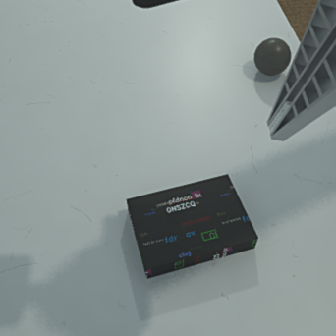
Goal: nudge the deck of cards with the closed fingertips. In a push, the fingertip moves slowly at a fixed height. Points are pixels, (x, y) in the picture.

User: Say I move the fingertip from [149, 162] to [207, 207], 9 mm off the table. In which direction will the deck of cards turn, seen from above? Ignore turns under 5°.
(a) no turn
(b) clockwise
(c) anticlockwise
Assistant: b
